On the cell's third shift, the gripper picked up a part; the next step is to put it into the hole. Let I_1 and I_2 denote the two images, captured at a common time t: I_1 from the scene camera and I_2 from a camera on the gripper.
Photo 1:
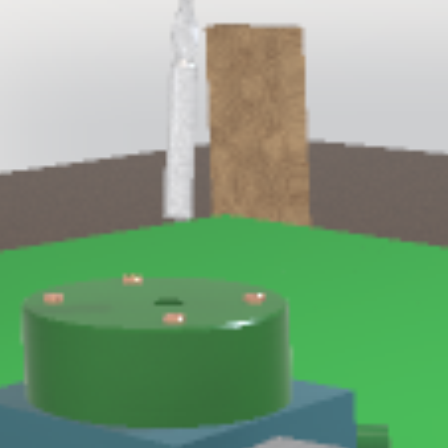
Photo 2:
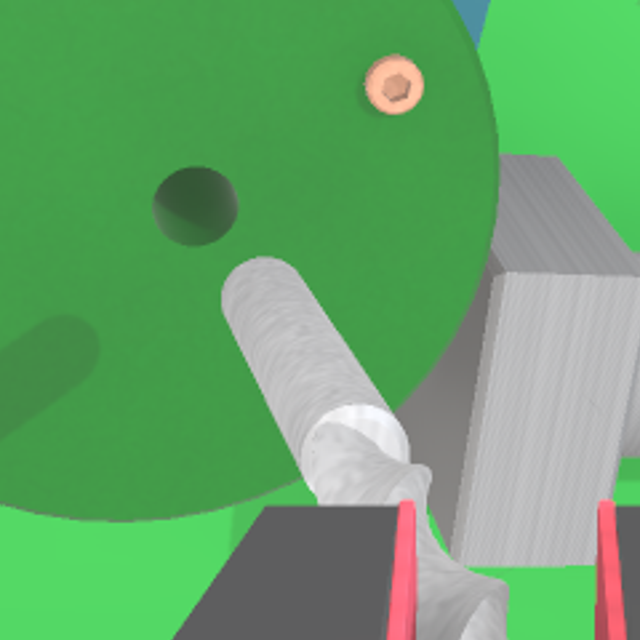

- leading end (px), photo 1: (177, 219)
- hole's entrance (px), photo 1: (169, 302)
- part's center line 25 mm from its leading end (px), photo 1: (181, 115)
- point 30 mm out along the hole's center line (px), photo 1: (163, 179)
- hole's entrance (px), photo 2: (195, 206)
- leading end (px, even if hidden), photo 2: (262, 296)
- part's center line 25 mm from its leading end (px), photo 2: (319, 395)
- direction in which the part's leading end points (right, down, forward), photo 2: [-0.26, -0.32, 0.91]
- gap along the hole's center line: 20.5 mm
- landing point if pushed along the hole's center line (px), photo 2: (227, 196)
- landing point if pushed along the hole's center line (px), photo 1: (180, 303)
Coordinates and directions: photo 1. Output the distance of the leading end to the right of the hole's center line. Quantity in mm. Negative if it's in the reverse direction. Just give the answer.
2.8
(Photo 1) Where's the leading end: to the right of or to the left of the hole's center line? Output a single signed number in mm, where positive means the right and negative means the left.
2.8
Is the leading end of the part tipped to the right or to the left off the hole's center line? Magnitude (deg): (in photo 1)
5° left
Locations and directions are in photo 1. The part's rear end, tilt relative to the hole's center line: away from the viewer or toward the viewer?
away
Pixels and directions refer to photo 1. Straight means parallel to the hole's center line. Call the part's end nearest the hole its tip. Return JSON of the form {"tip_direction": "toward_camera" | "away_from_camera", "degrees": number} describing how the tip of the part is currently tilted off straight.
{"tip_direction": "toward_camera", "degrees": 9}
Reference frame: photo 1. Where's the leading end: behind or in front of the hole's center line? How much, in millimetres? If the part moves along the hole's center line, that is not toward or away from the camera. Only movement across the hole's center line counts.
0.5 mm in front
